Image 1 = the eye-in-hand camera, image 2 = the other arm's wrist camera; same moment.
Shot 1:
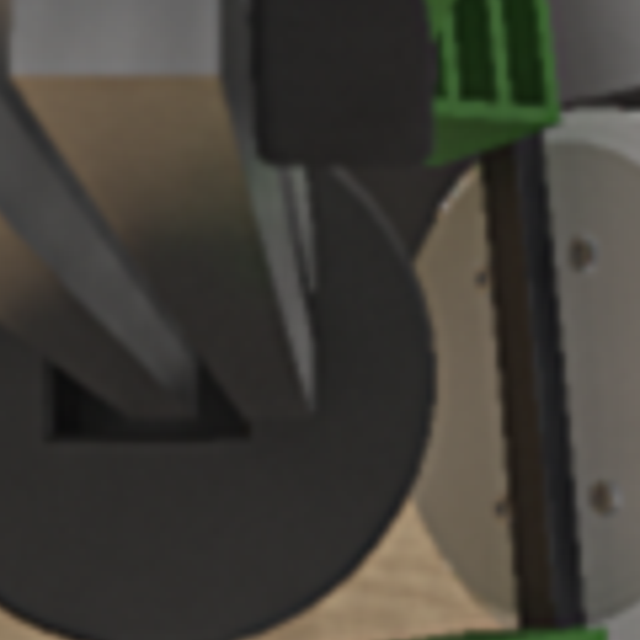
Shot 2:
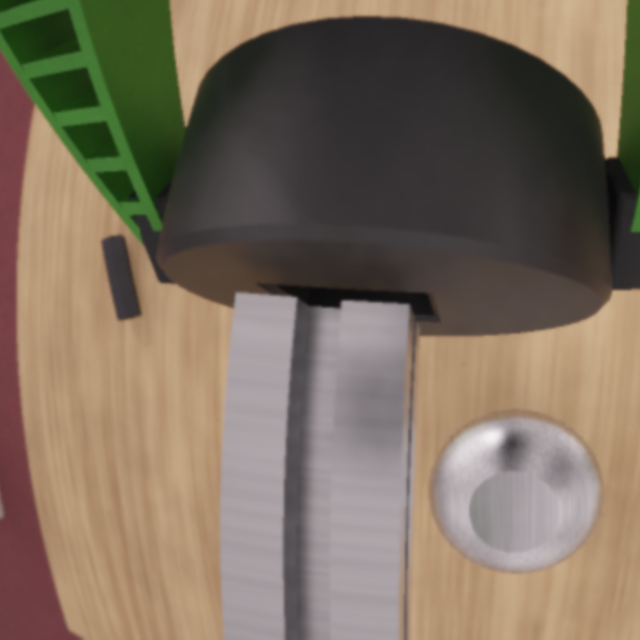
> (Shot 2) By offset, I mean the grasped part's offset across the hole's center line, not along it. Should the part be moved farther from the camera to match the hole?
Yes

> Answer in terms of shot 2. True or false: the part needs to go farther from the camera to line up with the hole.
True

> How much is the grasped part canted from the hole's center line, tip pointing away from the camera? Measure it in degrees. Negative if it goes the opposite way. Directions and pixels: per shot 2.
0
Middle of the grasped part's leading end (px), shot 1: [221, 328]
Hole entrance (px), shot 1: [145, 339]
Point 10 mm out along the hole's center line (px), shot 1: [134, 326]
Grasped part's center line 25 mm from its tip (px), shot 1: [200, 289]
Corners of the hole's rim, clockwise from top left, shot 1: [53, 248], [239, 245], [242, 432], [51, 433]
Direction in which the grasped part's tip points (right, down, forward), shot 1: [0.02, 0.37, 0.93]
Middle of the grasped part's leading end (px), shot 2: [337, 314]
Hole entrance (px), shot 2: [357, 305]
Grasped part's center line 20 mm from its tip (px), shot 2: [328, 471]
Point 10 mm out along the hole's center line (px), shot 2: [352, 375]
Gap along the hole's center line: 3 mm
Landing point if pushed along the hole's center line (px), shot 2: [339, 292]
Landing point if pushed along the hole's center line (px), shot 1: [223, 332]

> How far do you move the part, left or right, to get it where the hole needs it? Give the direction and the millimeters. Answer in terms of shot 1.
9 mm left

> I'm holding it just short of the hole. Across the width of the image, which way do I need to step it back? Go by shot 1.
To the left.

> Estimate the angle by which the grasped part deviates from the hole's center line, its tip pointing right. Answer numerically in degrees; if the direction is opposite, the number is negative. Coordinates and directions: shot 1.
0
